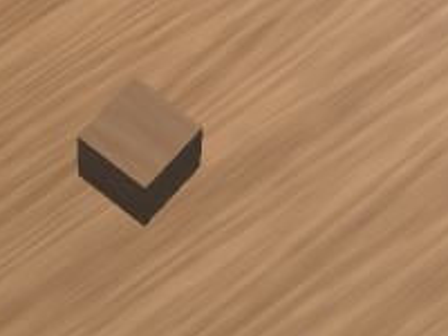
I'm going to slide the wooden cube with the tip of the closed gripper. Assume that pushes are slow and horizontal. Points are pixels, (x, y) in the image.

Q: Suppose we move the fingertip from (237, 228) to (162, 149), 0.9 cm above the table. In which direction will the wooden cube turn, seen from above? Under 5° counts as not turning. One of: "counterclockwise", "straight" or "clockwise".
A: counterclockwise
